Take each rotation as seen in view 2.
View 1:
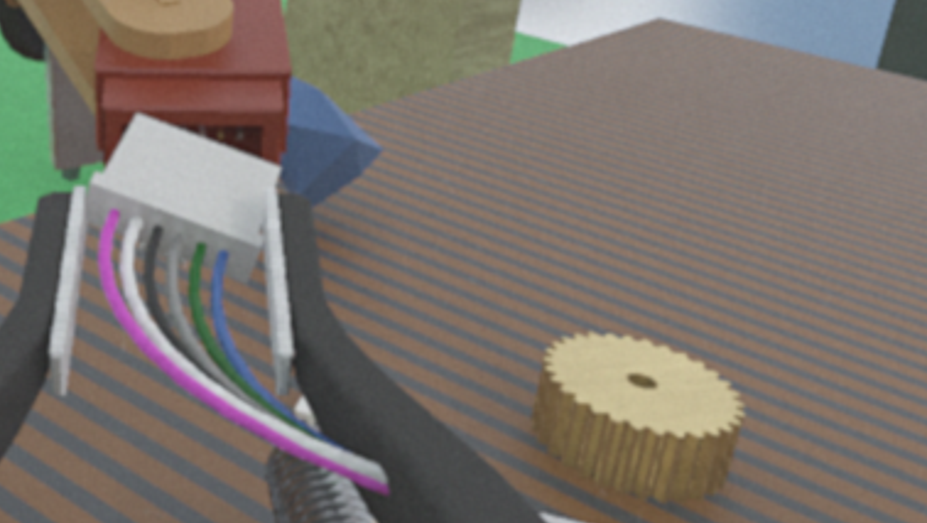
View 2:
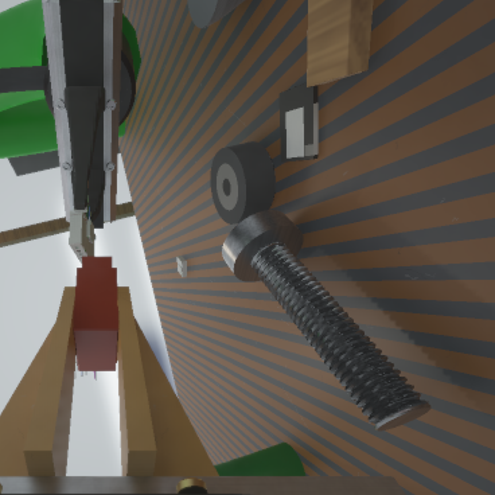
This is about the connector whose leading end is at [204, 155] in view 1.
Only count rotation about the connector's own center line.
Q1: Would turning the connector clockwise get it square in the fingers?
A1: Yes
